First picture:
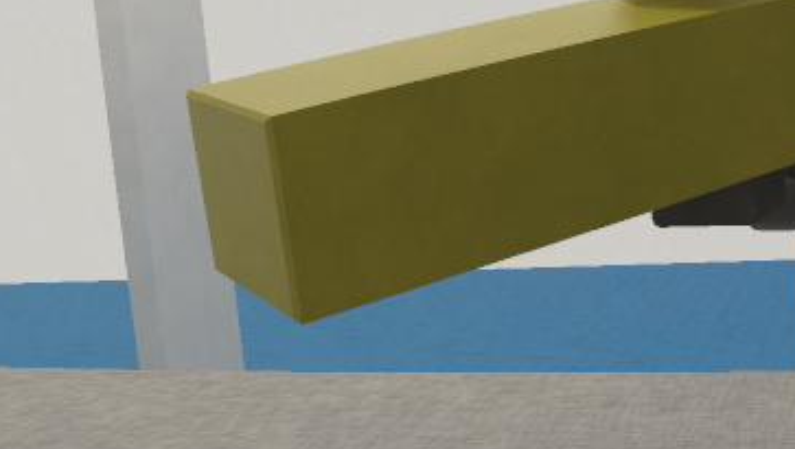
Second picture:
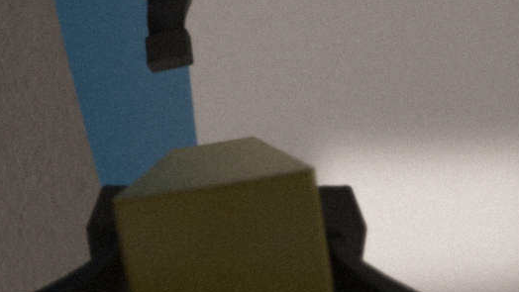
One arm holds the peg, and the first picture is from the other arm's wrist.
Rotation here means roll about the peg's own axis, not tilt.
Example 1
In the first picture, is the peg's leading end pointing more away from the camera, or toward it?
toward
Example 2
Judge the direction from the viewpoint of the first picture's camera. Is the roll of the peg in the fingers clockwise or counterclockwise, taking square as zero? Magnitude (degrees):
9 degrees clockwise
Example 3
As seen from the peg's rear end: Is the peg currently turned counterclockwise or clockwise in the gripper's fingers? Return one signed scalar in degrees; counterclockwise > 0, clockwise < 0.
9
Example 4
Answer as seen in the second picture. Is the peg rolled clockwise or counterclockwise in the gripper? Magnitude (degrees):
9 degrees counterclockwise
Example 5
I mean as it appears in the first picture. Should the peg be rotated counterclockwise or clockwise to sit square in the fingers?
counterclockwise
